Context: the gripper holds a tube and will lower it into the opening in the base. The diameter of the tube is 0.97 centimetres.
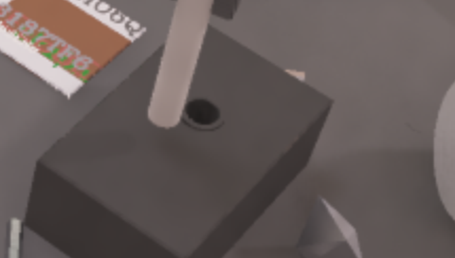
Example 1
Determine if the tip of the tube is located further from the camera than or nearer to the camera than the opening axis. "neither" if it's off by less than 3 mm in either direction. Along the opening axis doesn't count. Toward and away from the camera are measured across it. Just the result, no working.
Nearer
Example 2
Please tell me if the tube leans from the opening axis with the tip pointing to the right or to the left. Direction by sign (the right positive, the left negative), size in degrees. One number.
1
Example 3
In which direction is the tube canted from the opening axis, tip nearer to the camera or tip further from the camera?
Nearer
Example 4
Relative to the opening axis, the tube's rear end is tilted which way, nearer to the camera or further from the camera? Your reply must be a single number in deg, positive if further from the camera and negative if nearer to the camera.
2
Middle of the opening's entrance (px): (202, 111)
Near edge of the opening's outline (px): (198, 122)
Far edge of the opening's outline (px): (205, 99)
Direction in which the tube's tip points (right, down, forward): [-0.08, 0.69, 0.72]
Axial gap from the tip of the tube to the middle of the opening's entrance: 8.8 mm
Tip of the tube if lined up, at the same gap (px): (208, 92)
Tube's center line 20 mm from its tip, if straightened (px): (177, 70)
